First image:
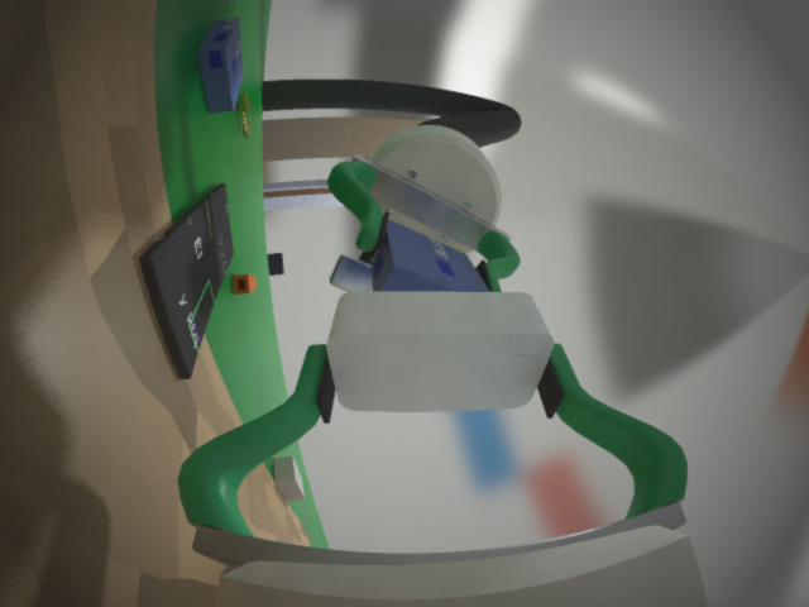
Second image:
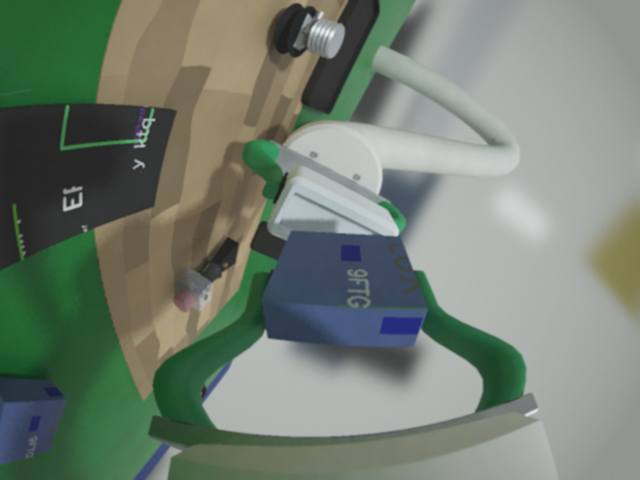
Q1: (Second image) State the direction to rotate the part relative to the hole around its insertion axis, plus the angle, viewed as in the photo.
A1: clockwise, 28°
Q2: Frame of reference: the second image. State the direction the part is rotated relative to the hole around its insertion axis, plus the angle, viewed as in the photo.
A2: counterclockwise, 28°
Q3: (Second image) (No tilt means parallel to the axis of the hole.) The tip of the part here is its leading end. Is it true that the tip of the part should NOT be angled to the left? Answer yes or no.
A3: no
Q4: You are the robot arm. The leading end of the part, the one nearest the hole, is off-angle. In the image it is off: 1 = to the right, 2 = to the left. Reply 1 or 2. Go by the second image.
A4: 1
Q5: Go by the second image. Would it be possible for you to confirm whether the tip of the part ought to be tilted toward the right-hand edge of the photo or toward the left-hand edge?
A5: It ought to be tilted toward the left-hand edge.
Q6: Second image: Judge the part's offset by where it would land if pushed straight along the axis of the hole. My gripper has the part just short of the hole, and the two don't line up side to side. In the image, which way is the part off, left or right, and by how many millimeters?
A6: Right, 3.6 mm
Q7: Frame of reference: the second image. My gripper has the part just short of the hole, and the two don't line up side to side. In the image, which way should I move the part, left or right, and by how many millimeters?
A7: Left, 3.6 mm
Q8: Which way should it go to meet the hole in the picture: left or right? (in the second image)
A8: Left
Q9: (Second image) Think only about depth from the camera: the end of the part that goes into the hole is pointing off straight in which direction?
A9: Away from the camera
